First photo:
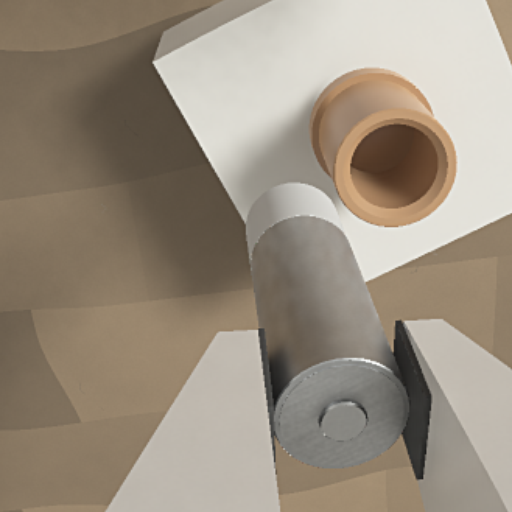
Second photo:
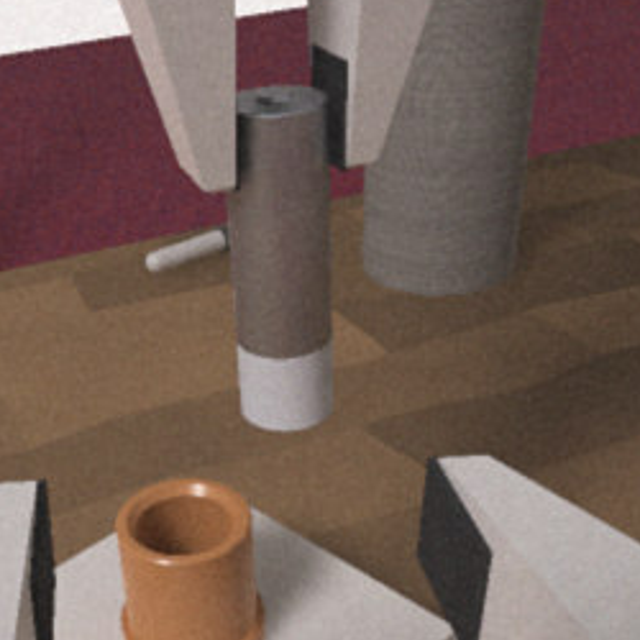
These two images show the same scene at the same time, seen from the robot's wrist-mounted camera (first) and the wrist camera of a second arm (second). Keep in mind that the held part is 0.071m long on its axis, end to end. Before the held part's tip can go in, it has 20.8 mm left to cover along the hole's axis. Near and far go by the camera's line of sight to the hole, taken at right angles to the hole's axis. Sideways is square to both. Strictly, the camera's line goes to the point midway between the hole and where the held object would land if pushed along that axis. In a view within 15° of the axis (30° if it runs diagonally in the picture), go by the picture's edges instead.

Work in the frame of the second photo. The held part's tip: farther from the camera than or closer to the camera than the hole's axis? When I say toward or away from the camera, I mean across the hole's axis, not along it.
Farther
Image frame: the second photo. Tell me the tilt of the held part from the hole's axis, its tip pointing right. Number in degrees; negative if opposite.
1
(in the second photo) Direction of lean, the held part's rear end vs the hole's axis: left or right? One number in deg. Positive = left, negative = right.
1
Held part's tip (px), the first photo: (292, 225)
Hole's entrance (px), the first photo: (396, 169)
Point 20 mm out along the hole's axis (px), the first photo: (414, 199)
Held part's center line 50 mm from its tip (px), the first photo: (323, 346)
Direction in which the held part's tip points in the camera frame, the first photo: [-0.10, -0.48, 0.87]
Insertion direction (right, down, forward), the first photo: [-0.08, -0.48, 0.87]
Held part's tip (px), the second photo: (287, 407)
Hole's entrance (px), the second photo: (183, 518)
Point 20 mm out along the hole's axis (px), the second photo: (176, 447)
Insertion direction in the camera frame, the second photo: [0.07, 0.83, 0.55]
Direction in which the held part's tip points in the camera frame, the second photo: [0.09, 0.83, 0.55]
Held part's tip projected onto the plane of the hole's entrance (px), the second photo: (288, 479)
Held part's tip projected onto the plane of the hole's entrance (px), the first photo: (284, 192)
